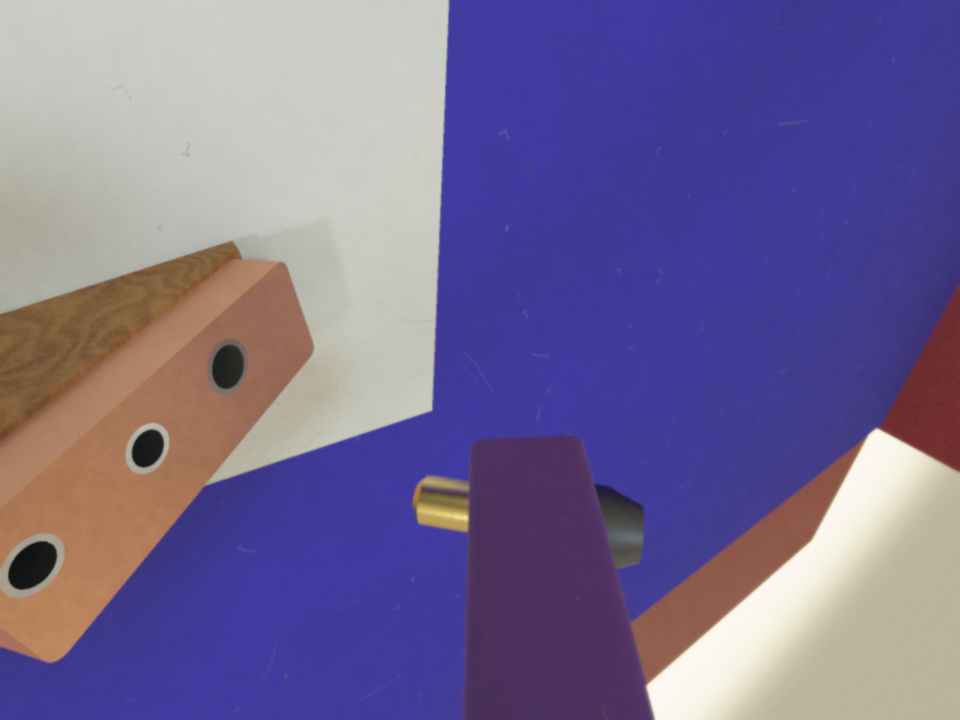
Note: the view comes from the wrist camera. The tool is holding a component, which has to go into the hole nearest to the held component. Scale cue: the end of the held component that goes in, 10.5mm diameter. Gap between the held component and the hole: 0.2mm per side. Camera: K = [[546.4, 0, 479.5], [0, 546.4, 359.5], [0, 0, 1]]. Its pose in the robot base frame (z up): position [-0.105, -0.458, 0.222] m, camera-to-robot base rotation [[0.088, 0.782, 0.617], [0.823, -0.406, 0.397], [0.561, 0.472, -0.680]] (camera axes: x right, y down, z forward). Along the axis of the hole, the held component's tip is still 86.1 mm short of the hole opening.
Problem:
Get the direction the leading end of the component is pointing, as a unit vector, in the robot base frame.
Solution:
[-0.03, -0.67, -0.74]
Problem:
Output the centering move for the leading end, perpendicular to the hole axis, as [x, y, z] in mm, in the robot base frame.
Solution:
[10.3, 5.5, -4.6]
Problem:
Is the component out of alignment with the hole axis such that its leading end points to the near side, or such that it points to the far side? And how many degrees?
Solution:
near side, 3°
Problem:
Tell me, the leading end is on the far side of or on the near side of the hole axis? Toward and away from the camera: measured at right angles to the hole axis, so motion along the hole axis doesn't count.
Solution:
near side
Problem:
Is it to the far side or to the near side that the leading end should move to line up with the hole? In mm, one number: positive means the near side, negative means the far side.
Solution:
-12.6
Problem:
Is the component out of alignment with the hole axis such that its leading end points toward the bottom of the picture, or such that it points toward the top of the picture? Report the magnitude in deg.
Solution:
down, 1°
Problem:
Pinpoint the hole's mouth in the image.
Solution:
(148, 448)
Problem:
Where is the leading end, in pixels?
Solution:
(418, 498)
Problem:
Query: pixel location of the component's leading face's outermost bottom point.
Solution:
(415, 515)
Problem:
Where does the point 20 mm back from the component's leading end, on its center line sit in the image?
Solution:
(509, 513)
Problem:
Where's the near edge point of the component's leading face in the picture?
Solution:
(413, 497)
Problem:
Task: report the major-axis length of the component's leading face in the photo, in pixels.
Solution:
35 px
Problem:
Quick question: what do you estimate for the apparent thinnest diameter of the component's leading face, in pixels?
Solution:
10 px
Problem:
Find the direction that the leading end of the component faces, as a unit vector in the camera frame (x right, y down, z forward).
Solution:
[-0.97, -0.10, 0.22]
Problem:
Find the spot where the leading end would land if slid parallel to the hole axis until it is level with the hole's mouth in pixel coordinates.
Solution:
(109, 441)
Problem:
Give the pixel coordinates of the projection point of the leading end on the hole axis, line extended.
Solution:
(436, 501)
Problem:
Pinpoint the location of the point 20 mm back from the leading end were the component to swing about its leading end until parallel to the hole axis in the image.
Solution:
(508, 515)
